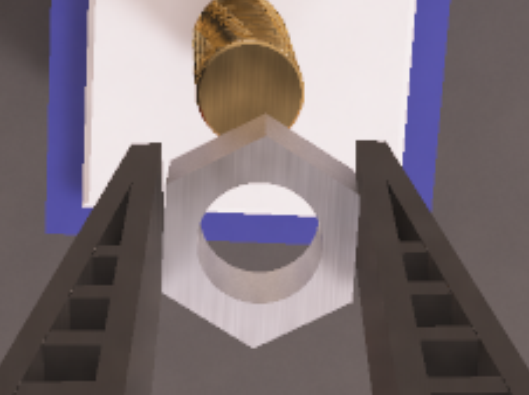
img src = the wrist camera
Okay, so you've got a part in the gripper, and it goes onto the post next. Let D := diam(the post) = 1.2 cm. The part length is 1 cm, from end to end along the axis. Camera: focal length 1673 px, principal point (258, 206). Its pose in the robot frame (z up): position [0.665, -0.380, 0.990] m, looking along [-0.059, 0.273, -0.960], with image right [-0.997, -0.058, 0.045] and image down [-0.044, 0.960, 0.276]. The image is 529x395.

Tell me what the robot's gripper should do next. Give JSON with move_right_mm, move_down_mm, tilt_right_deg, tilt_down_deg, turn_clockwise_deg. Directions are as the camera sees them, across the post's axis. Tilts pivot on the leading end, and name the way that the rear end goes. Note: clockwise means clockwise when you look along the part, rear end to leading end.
{"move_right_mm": -0.7, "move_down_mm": -12.0, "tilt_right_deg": 2, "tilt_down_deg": 0, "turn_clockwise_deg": 0}
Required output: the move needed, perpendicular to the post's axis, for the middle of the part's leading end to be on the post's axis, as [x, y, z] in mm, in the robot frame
[1.4, -11.9, 0.0]
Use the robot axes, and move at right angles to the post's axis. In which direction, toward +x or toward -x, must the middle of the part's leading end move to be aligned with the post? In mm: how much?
+x, 1.4 mm
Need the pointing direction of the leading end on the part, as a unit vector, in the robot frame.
[-0.04, 0.00, -1.00]
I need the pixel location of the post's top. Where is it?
(250, 94)
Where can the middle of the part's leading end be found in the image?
(259, 215)
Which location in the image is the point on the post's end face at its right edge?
(304, 94)
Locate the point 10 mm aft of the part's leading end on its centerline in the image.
(259, 243)
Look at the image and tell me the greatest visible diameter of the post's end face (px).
108 px
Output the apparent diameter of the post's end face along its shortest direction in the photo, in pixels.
105 px
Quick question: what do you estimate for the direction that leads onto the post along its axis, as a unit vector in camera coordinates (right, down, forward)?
[-0.04, -0.28, 0.96]
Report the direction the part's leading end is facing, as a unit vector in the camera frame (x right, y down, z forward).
[0.00, -0.27, 0.96]
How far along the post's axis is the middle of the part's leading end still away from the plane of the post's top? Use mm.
Unclear when looking along the axis: about 0 to 16 mm. A look from the side would settle it.
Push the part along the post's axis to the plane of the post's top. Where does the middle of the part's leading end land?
(257, 203)
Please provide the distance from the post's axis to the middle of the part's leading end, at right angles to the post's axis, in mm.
12.0 mm
